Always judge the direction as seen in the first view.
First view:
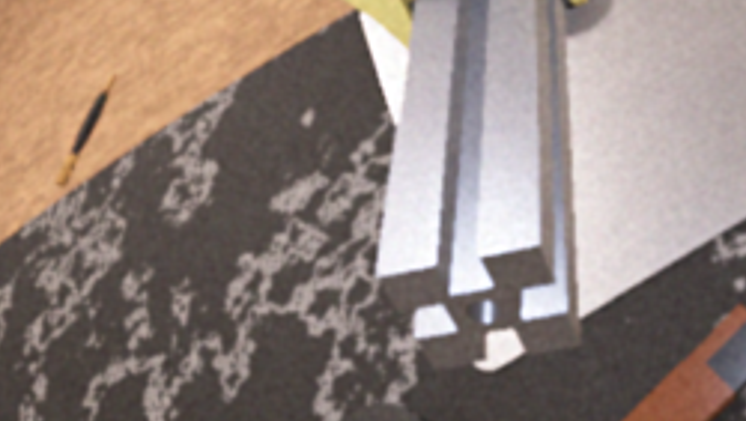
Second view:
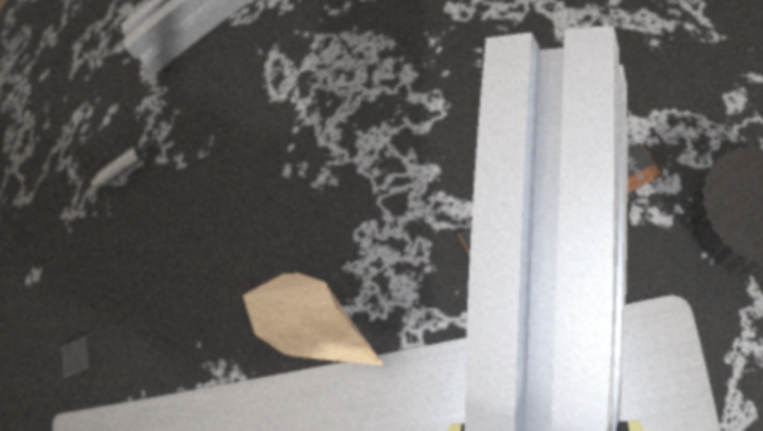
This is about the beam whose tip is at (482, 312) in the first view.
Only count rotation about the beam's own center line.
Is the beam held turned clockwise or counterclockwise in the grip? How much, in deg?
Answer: 14 degrees clockwise
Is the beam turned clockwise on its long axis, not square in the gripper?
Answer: yes
